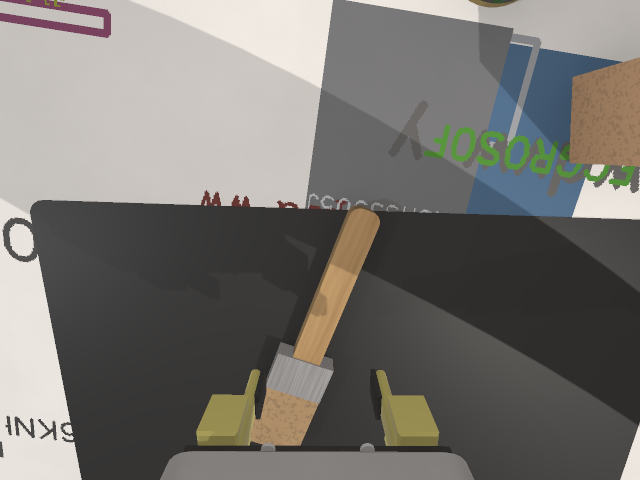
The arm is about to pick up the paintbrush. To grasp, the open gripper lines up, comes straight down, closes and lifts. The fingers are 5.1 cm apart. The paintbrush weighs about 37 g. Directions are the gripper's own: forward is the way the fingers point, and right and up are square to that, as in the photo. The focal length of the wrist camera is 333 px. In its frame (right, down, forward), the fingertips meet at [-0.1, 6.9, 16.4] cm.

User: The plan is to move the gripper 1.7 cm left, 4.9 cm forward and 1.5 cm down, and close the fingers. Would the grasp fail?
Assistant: No

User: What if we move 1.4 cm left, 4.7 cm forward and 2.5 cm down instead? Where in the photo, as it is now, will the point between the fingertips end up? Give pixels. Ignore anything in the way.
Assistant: [296, 364]

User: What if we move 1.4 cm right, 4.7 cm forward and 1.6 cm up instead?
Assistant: [340, 307]

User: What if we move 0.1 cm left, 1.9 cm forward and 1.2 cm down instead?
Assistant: [316, 375]

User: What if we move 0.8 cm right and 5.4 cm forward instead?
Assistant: [331, 324]
